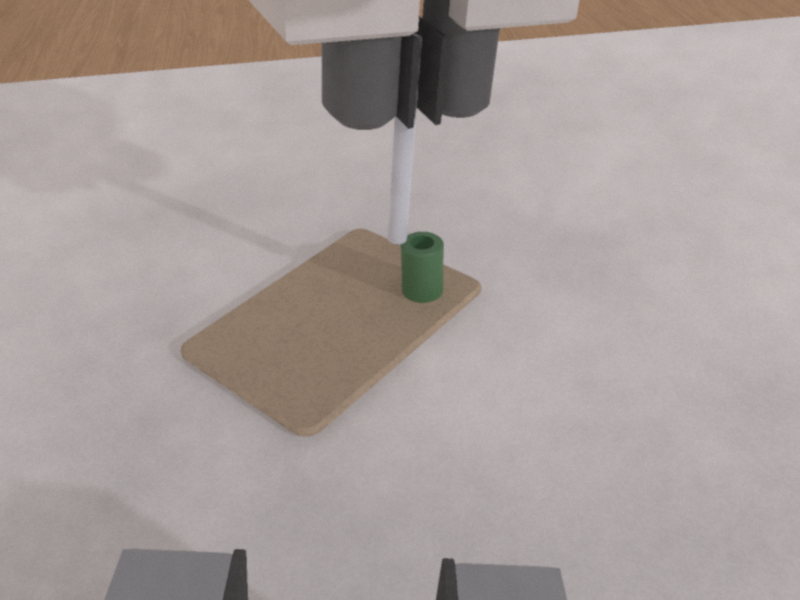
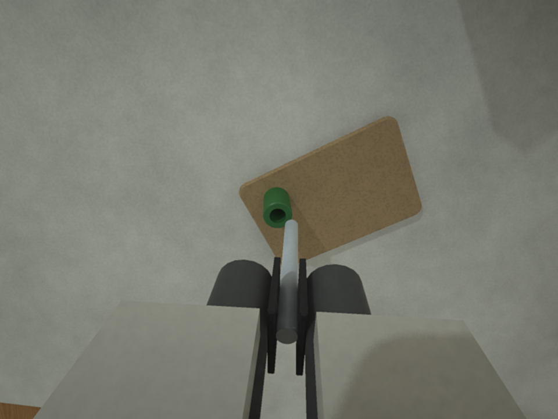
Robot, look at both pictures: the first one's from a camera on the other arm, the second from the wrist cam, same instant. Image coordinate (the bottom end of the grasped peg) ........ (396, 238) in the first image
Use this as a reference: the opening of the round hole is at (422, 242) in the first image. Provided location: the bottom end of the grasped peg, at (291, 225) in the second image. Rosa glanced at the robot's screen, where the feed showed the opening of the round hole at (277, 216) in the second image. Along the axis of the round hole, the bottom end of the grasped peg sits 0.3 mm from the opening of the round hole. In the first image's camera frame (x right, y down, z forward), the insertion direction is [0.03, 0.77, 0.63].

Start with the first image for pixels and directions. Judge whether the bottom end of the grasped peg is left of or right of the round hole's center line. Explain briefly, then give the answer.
Tip at (396, 238), round hole at (422, 242)
Gap along the axis ≈ 0.3 mm
Pushed straight in, it lands at (397, 239)
Its miss has a component of 25.1 px left
Scale that way ≈ 4.53 px/mm
Offset = 25.1 / 4.53 = 5.5 mm
=> Left
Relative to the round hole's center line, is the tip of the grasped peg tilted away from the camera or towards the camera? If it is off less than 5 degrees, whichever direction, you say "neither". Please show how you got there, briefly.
Tip at (396, 238)
20 mm back along its center line: (402, 156)
If it were straight, that would be at (394, 158)
The difference has a component of 2.1 px away from the camera
At about 2.38 px/mm, that's 2.1 / 2.38 = 0.9 mm
Its rear end leans asin(0.9 / 20) = 3° that way, so its tip points towards the camera
=> neither
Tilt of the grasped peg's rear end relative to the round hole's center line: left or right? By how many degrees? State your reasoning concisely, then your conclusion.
Tip at (396, 238)
20 mm back along its center line: (402, 156)
If it were straight, that would be at (394, 158)
The difference has a component of 8.3 px right
At about 4.87 px/mm, that's 8.3 / 4.87 = 1.7 mm
Its rear end leans asin(1.7 / 20) = 5° that way, so its tip points left
=> Right, 5 degrees
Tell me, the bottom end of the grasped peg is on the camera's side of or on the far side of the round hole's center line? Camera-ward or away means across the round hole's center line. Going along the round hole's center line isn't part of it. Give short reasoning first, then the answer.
The first image: tip at (396, 238), round hole at (422, 242)
The second image: tip at (291, 225), round hole at (277, 216)
Let g be the gap along the axis, d the offset away from the first image's camera, and s the offset to the right in the first image
s ≈ -5.5 mm
In the first image it looks 0.9 mm out along the axis: 0.82 g + 0.57 d + 0.01 s = 0.9
In the second image it looks 4.3 mm across the axis (right is positive): -0.47 d - 0.88 s = 4.3
Solving: g = 0.4 mm, d = 1.1 mm
=> Far side
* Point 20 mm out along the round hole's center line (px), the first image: (421, 161)
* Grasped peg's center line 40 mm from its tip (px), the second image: (287, 319)
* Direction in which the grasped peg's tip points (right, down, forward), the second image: [0.06, -0.44, 0.90]
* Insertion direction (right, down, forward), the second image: [-0.04, -0.44, 0.90]
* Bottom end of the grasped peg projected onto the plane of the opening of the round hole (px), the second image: (291, 225)
